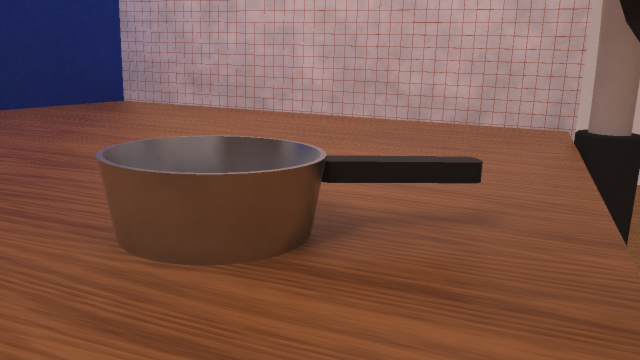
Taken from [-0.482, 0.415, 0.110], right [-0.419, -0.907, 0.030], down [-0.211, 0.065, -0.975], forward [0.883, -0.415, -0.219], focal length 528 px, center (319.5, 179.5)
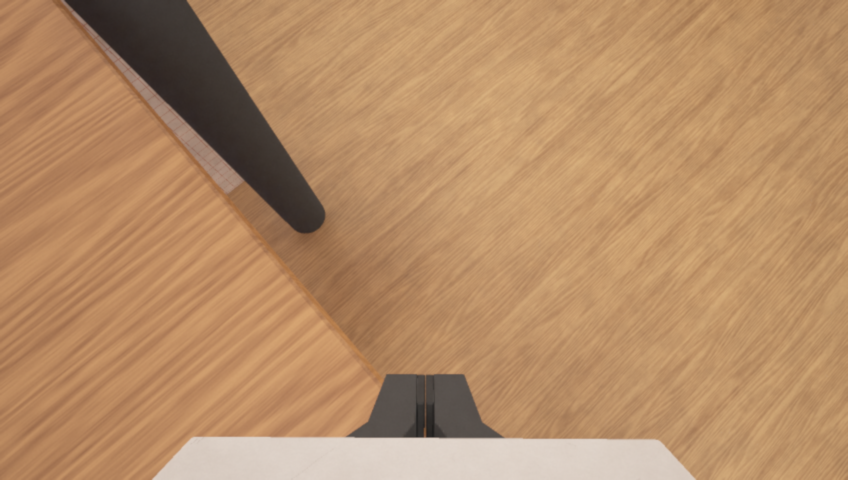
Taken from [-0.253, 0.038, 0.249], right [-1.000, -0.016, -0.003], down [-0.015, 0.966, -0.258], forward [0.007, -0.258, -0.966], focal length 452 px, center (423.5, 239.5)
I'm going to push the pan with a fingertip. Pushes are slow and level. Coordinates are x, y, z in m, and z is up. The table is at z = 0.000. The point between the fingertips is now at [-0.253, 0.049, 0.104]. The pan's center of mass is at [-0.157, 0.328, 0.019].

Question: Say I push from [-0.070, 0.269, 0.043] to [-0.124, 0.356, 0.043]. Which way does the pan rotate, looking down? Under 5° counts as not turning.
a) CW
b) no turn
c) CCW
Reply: c
